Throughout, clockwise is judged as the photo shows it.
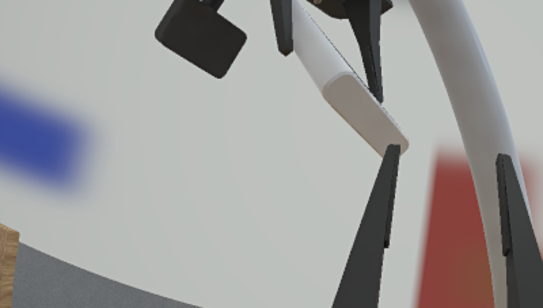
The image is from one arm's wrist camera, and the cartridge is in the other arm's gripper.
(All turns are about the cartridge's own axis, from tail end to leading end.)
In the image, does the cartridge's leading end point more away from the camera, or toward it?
Toward
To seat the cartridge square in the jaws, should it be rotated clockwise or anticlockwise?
Anticlockwise
